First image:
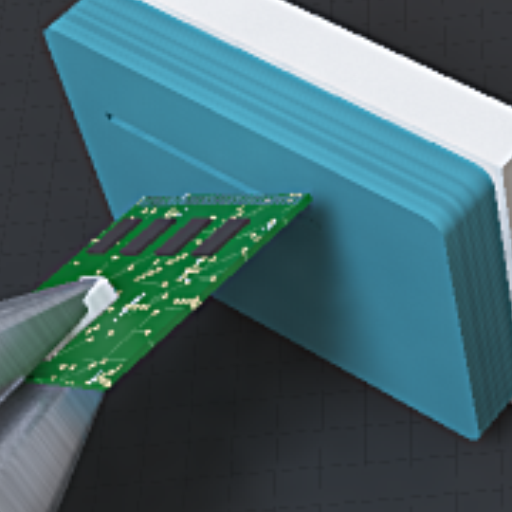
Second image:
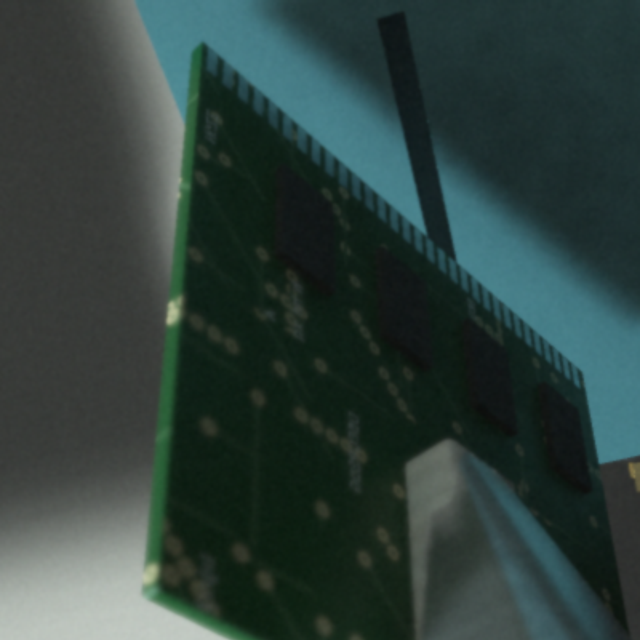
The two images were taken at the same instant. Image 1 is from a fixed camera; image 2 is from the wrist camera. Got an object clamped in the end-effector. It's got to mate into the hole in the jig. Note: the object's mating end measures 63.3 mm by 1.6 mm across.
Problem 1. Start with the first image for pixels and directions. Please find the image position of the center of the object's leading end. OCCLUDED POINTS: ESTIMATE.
x=225, y=197
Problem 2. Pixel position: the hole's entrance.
x=211, y=170
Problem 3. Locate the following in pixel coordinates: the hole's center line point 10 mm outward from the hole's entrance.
x=181, y=199
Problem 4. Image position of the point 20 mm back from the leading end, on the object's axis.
x=163, y=252
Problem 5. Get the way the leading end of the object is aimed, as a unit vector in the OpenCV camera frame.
[0.57, -0.62, 0.54]
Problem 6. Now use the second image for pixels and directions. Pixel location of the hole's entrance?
x=444, y=261
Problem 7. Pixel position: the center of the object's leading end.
x=413, y=232
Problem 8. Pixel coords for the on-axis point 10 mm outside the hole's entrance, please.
x=456, y=318
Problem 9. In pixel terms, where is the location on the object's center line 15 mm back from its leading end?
x=421, y=329
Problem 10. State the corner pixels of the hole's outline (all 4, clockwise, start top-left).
x=376, y=18, x=404, y=10, x=492, y=429, x=472, y=434
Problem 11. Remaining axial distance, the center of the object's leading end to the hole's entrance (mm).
5.9 mm
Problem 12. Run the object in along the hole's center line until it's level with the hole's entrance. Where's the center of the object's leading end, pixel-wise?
x=407, y=199
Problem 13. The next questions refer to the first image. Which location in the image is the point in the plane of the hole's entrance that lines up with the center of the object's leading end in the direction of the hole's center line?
x=242, y=180
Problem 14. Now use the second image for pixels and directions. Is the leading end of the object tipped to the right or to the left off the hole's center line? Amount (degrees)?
4.1° right
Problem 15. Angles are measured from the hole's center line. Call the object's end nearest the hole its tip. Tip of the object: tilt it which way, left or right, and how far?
4.1° to the left
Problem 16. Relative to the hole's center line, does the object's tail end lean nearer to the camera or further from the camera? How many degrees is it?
0.1° further
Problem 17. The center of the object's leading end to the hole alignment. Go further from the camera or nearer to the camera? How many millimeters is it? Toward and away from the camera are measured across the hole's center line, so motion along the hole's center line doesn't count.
10.1 mm further
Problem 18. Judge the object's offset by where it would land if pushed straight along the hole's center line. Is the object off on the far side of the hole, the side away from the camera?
No
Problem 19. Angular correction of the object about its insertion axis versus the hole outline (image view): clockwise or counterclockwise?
clockwise
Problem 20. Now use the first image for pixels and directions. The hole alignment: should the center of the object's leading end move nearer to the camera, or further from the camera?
Further
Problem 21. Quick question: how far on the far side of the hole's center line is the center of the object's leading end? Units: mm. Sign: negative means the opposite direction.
-8.3
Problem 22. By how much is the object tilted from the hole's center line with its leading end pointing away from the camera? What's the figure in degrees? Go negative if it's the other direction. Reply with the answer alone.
3.2
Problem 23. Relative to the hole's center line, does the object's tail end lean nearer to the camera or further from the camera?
Nearer
